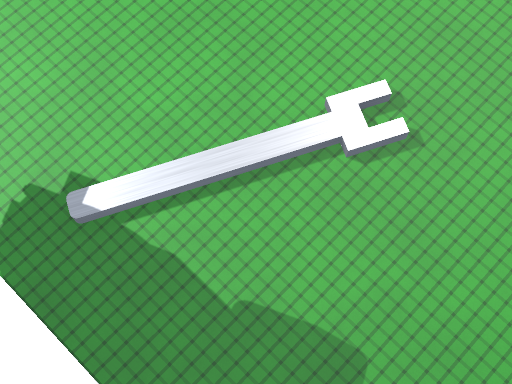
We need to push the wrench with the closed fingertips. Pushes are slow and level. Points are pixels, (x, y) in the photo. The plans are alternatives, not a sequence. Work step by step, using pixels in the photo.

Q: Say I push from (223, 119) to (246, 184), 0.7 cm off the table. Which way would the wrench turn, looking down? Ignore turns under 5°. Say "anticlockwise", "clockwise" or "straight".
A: Center of mass: (252, 153)
Looking along the push, its line passes 1.2 cm right of the center of mass.
Pushing on the right turns it counterclockwise.
Answer: anticlockwise

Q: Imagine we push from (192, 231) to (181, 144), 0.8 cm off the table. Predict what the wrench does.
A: Center of mass: (252, 153)
Looking along the push, its line passes 5.1 cm left of the center of mass.
Pushing on the left turns it clockwise.
Answer: It slides, and turns clockwise by about 20° (seen from above).

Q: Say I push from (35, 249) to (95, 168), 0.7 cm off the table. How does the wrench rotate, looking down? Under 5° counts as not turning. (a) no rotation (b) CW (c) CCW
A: Center of mass: (252, 153)
Looking along the push, its line passes 9.1 cm left of the center of mass.
Pushing on the left turns it clockwise.
Answer: b
